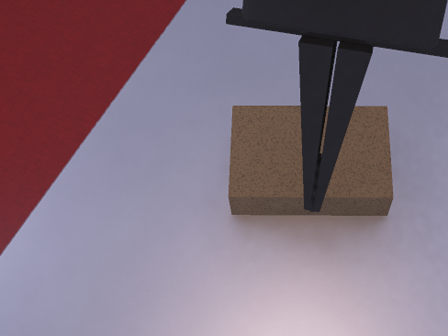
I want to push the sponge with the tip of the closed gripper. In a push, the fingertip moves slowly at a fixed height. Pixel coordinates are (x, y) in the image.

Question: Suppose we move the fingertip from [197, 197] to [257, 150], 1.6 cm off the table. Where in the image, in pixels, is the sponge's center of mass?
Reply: [309, 160]

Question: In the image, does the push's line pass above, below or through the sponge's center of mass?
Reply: Above it

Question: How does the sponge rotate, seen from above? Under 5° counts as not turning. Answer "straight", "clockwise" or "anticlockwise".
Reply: clockwise
